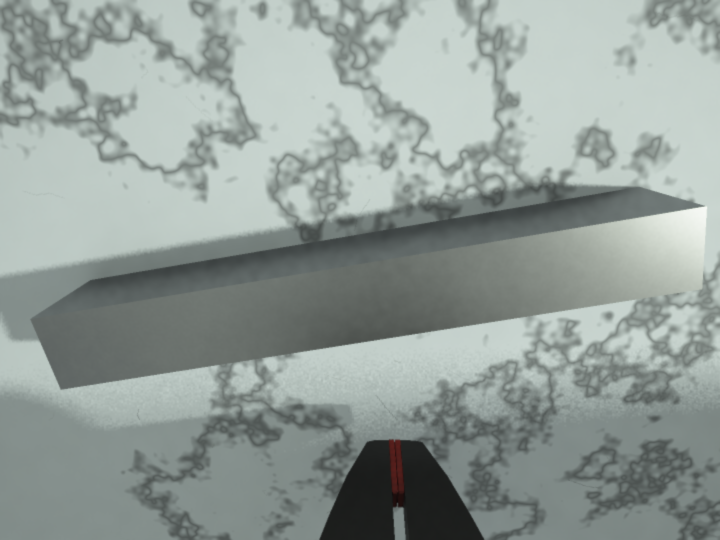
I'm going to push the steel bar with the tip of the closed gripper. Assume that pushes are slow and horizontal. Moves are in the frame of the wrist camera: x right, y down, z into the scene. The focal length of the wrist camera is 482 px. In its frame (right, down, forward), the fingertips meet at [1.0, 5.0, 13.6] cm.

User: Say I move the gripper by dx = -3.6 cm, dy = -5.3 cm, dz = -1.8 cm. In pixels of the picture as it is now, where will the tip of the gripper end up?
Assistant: [253, 258]

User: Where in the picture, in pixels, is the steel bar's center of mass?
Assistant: [361, 284]

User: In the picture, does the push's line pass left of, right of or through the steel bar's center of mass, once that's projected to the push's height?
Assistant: Left of it

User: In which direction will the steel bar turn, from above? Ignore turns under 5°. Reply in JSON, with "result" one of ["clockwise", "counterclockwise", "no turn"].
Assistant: {"result": "clockwise"}
